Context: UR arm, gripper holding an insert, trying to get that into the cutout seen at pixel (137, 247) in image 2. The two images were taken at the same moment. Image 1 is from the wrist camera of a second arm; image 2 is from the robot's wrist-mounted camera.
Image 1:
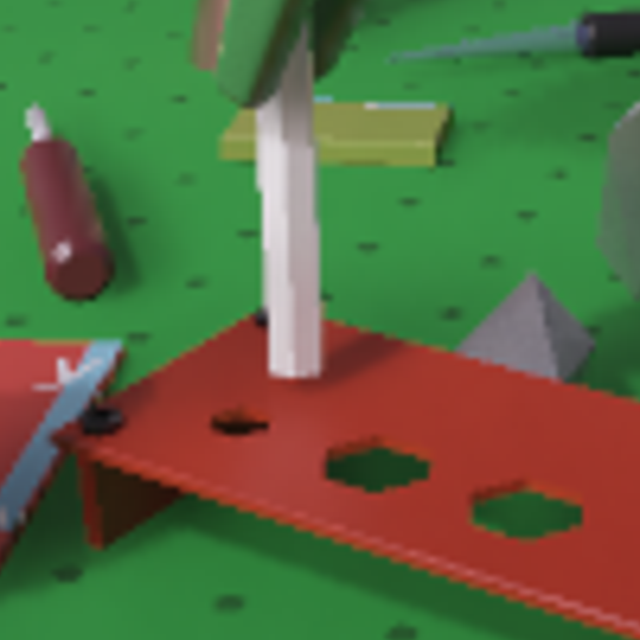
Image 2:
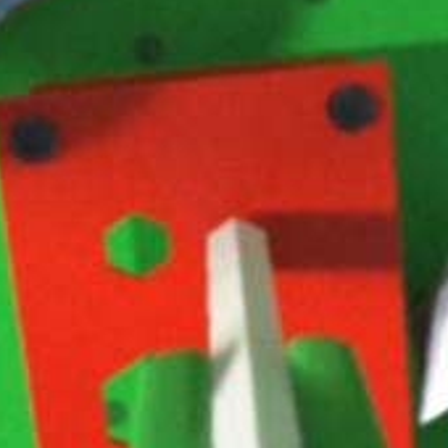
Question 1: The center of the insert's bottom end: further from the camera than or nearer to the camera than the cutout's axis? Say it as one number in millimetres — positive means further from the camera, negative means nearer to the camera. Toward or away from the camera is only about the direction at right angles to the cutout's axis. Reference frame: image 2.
-1.1
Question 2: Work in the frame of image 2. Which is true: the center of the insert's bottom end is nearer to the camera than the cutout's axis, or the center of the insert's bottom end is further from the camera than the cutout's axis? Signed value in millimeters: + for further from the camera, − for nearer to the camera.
-1.1
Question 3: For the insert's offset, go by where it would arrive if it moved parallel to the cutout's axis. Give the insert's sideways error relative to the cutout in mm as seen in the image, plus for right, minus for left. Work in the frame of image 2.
+13.1 mm
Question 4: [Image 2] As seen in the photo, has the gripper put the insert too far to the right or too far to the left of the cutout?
It has put it too far to the right.
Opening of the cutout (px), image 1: [240, 421]
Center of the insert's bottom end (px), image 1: [297, 369]
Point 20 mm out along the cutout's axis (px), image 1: [232, 292]
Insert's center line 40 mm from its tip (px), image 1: [285, 108]
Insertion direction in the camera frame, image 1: [0.02, 0.88, 0.47]
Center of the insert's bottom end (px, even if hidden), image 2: [237, 247]
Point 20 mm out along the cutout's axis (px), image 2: [130, 299]
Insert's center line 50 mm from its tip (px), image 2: [253, 411]
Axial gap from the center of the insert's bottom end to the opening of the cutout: 2.8 mm
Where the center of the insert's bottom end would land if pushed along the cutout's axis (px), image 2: [236, 240]
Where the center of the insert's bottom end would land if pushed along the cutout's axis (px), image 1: [298, 387]
